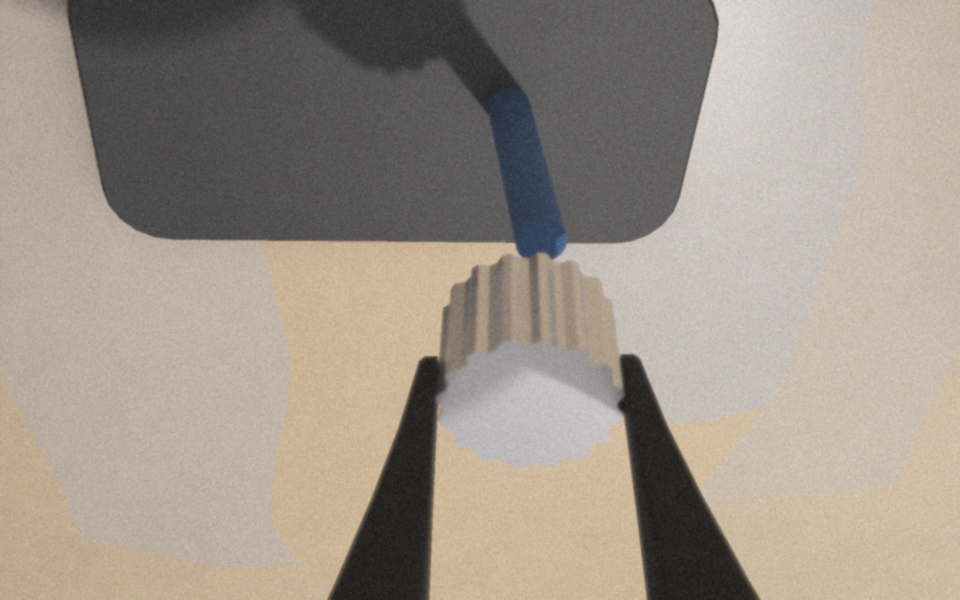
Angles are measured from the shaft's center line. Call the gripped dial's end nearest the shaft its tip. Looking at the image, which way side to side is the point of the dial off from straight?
Right
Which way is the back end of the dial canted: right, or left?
It's canted left.
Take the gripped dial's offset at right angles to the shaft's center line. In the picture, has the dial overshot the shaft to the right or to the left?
It has overshot to the left.
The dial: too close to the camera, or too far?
Too far
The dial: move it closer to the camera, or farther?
Closer
